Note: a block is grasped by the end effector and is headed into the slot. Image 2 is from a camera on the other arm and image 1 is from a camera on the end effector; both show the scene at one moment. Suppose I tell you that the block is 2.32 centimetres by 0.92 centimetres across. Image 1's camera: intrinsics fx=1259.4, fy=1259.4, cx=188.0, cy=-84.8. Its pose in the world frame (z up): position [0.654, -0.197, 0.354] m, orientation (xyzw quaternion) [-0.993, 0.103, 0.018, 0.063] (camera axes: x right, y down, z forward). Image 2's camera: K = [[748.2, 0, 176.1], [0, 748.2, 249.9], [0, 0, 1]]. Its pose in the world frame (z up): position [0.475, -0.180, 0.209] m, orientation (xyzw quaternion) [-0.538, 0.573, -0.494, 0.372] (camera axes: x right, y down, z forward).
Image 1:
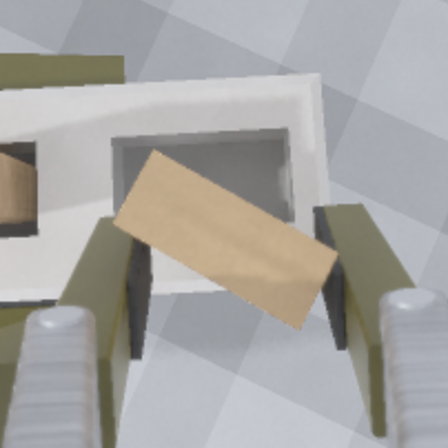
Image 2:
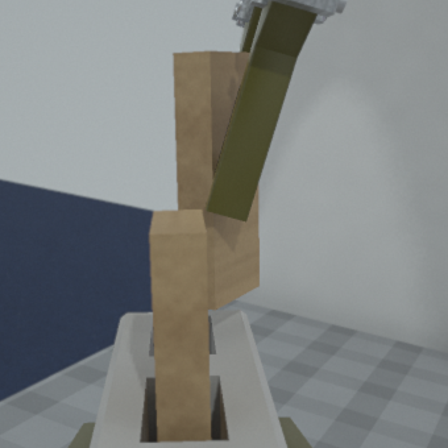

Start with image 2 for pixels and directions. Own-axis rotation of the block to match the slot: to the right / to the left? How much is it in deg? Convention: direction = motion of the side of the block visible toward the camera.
32 degrees right
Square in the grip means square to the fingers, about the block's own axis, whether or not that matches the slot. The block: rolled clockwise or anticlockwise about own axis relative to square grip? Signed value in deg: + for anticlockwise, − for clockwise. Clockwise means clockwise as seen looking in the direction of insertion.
-32
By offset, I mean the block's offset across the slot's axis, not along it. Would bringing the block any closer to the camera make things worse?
No
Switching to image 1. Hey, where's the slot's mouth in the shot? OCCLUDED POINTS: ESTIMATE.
(202, 179)
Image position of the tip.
(227, 241)
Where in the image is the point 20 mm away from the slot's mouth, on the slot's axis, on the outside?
(198, 172)
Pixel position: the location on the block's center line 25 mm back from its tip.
(226, 240)
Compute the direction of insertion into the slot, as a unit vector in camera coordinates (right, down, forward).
[0.03, 0.26, 0.97]
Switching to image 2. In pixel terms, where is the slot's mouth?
(182, 334)
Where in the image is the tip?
(221, 295)
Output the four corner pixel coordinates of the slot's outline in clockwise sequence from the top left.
(152, 317), (210, 315), (216, 354), (148, 356)
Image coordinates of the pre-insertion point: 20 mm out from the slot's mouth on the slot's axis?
(179, 253)
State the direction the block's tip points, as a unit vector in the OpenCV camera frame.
[0.03, 0.98, 0.21]
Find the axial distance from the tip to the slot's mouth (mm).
8.4
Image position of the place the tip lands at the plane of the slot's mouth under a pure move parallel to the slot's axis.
(222, 328)
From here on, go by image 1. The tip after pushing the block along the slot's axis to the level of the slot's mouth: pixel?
(227, 241)
